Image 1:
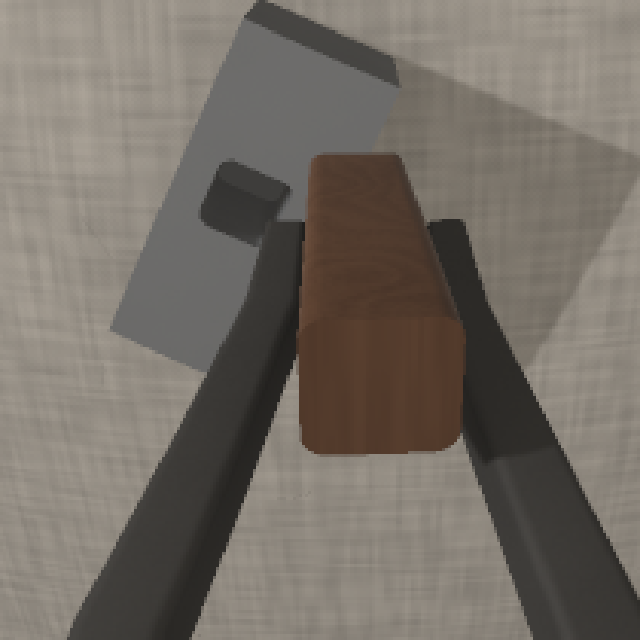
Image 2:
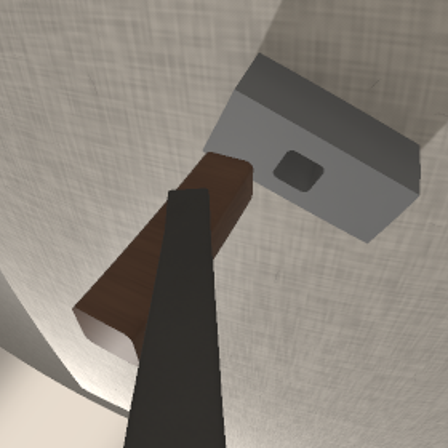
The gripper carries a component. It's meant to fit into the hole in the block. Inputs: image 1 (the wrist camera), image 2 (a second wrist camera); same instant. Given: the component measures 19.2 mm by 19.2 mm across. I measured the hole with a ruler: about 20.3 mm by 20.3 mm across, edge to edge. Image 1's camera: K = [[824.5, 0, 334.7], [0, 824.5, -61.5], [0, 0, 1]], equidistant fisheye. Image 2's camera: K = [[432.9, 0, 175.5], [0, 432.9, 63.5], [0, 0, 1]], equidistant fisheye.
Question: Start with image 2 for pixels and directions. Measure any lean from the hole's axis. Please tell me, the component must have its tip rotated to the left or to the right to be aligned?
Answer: To the left.
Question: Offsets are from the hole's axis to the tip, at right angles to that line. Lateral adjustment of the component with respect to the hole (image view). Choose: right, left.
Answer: Right
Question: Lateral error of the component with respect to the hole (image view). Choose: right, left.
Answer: Left
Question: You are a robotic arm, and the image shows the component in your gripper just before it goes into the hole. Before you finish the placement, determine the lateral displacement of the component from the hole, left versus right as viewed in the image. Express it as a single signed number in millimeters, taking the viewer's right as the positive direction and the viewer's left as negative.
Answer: -25.8 mm
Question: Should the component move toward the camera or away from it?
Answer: away
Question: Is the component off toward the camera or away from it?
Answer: toward
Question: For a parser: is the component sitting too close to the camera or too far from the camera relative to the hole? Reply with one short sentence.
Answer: It is too close to the camera.
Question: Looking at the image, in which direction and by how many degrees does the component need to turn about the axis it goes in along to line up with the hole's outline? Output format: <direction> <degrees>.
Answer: clockwise 25
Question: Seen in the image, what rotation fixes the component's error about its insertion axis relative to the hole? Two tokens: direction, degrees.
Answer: clockwise 25
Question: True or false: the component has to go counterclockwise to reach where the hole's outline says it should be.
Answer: False.
